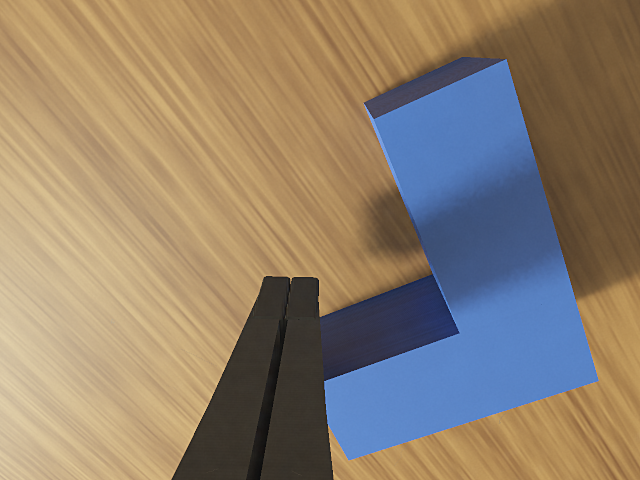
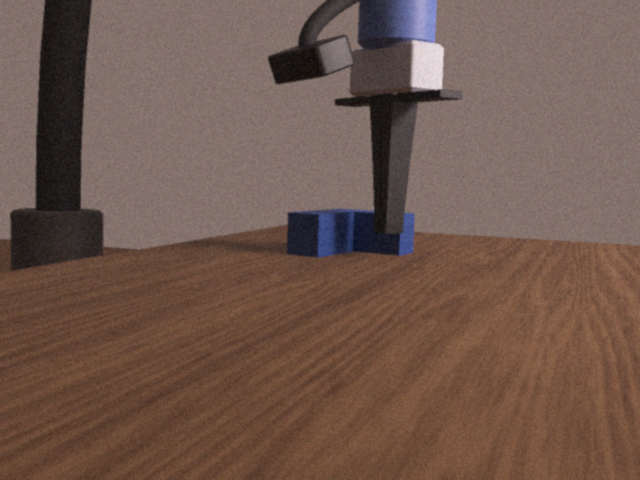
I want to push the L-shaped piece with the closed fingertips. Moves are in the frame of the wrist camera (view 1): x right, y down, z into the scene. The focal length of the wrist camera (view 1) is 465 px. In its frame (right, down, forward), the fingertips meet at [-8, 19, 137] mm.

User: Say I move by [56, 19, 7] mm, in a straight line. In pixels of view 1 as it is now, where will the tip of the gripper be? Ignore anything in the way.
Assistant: [475, 366]

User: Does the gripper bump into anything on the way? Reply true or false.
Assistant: true
